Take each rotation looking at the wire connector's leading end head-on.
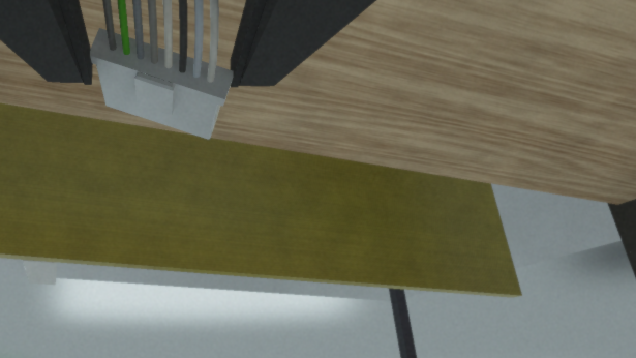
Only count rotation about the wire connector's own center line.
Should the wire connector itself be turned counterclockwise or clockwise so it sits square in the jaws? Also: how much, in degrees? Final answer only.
19° clockwise
